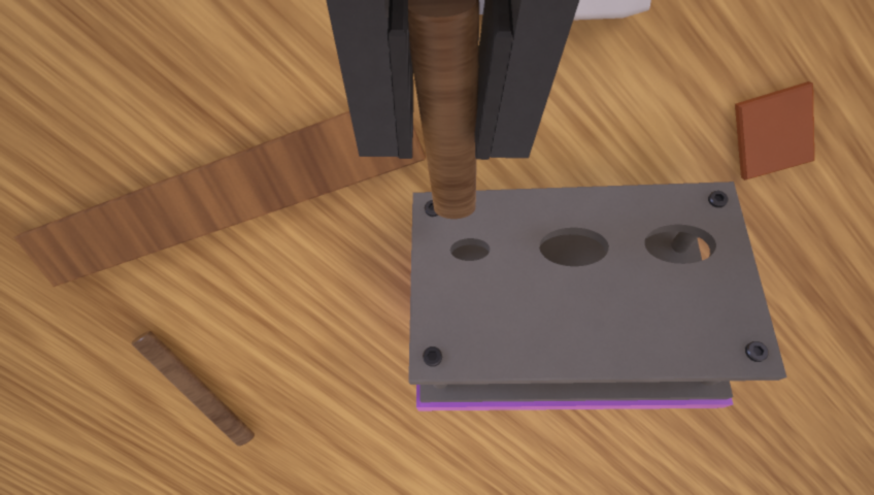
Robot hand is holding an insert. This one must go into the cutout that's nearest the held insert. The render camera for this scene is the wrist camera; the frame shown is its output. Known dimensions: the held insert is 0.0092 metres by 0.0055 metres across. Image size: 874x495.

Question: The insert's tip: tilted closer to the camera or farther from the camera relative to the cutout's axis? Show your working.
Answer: Tip at x=454, y=208
50 mm back along its center line: x=444, y=49
If it were straight, that would be at x=441, y=31
The difference has a component of 17.6 px closer to the camera
At about 5.5 px/mm, that's 17.6 / 5.5 = 3.2 mm
Its rear end leans asin(3.2 / 50) = 4° that way, so its tip points farther from the camera
Answer: farther
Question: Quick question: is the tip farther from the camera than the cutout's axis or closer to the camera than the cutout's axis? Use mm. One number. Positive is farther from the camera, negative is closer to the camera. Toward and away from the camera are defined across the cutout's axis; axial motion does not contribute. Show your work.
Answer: Tip at x=454, y=208, cutout at x=470, y=249
Gap along the axis ≈ 17.1 mm
Pushed straight in, it lands at x=457, y=241
Its miss has a component of 8.8 px farther from the camera
Scale that way ≈ 3.63 px/mm
Offset = 8.8 / 3.63 = 2.4 mm
Answer: 2.4
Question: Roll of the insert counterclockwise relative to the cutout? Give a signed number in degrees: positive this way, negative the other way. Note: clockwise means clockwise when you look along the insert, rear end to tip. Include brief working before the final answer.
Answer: Across its tip, its midline runs from x=436, y=209 to x=473, y=207
Matched to the cutout, that would run from x=436, y=209 to x=473, y=207
So it's rolled about 0°
Answer: 0
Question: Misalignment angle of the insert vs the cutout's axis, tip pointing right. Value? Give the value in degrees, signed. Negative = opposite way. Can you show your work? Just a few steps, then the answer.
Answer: Tip at x=454, y=208
50 mm back along its center line: x=444, y=49
If it were straight, that would be at x=441, y=31
The difference has a component of 1.8 px right
At about 7.37 px/mm, that's 1.8 / 7.37 = 0.2 mm
Its rear end leans asin(0.2 / 50) = 0° that way
Answer: 0
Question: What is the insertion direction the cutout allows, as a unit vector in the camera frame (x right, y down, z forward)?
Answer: [0.07, 0.42, 0.91]
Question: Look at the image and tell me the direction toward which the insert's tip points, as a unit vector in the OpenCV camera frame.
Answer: [0.06, 0.36, 0.93]
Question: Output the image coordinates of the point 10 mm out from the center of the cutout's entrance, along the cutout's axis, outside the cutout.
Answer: x=469, y=231
